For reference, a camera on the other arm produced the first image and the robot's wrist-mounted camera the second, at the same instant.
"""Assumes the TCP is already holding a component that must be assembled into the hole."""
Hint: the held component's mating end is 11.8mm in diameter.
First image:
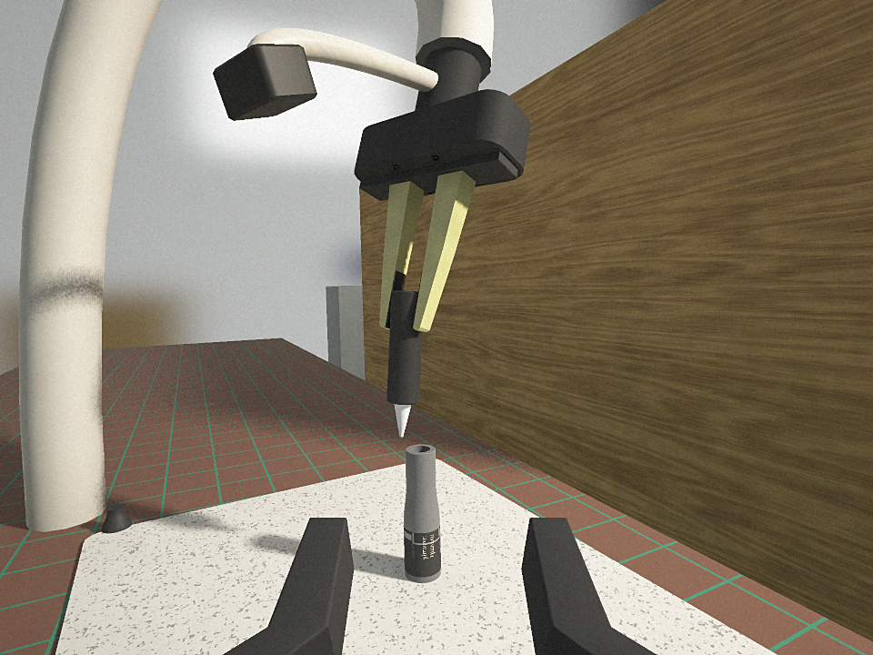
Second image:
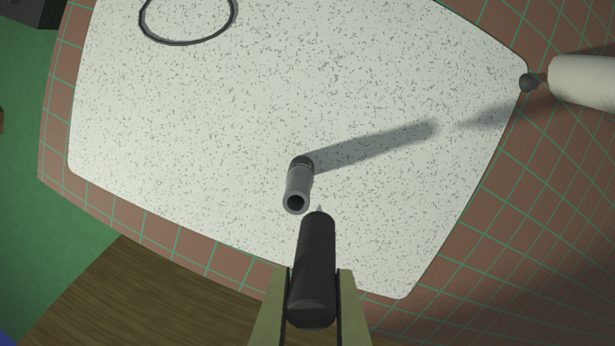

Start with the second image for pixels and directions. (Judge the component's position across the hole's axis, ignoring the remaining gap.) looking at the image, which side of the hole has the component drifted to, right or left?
right

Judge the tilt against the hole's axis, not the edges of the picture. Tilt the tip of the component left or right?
Left

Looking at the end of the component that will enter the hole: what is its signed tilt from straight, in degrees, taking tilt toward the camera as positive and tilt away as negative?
4°

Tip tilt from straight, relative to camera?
4° toward the camera.
